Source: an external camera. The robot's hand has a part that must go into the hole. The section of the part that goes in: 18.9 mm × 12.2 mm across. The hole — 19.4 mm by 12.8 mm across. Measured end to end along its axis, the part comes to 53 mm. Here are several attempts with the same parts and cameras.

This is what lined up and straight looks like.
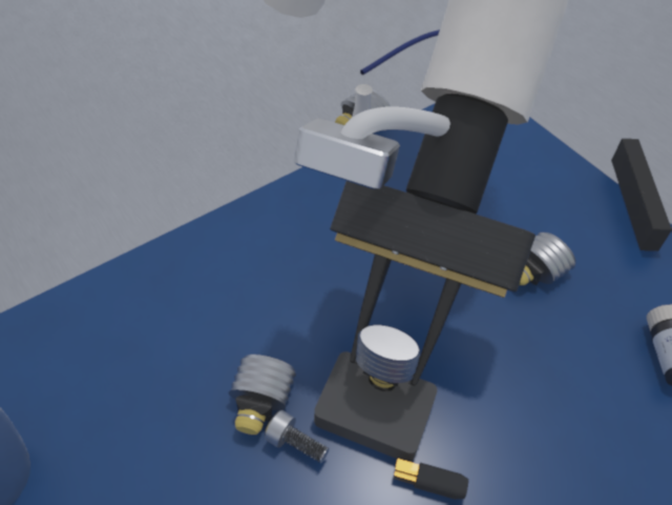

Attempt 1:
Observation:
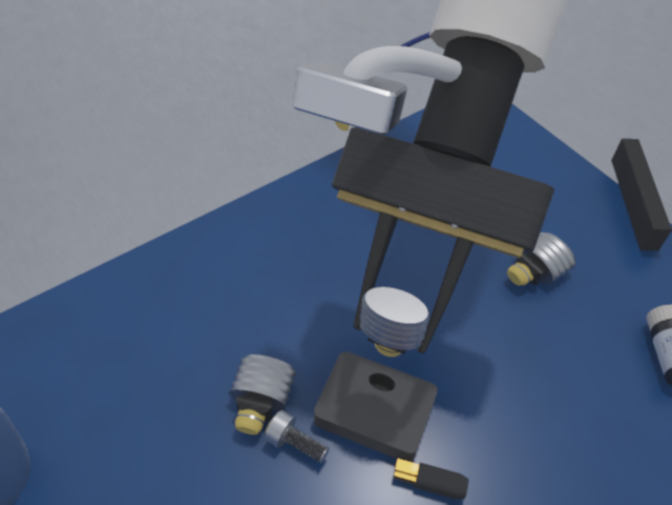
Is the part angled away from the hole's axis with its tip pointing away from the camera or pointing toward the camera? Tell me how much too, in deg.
0°

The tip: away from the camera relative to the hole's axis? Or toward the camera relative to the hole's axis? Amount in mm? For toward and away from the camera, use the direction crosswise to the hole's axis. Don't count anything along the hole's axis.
0.0 mm

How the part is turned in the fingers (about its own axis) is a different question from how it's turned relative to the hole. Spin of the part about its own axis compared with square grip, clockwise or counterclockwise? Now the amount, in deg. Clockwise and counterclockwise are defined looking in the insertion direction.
0°

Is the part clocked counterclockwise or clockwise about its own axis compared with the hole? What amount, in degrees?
0°

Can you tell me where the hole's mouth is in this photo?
(381, 382)

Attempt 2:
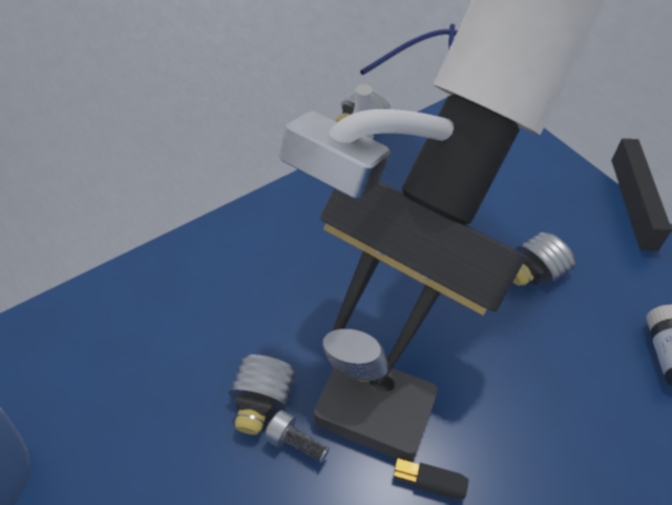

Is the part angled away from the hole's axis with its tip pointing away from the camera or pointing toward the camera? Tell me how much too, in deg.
9° away

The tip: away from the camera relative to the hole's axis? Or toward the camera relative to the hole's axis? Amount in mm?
1.5 mm away

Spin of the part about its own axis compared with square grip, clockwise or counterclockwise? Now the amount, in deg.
13° counterclockwise

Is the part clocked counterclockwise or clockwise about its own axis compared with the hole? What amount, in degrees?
3° counterclockwise

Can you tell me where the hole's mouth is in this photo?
(381, 382)
